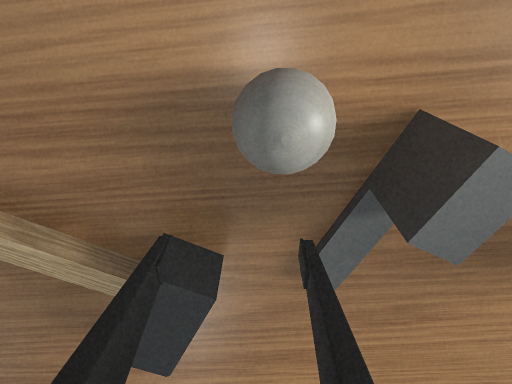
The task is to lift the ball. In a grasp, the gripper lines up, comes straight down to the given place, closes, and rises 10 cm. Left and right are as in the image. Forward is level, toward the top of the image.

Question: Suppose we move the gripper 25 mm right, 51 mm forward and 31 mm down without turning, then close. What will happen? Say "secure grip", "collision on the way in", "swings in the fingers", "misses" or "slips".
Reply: secure grip

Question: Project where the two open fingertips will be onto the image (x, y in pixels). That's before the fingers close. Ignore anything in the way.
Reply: (224, 127) and (347, 130)

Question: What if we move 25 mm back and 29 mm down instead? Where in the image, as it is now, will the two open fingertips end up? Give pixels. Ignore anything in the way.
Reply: (191, 245) and (291, 247)

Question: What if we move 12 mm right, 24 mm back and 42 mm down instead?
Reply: (213, 232) and (308, 235)

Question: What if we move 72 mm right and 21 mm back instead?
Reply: (313, 276) and (431, 279)

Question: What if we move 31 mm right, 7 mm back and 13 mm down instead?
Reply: (238, 239) and (352, 242)
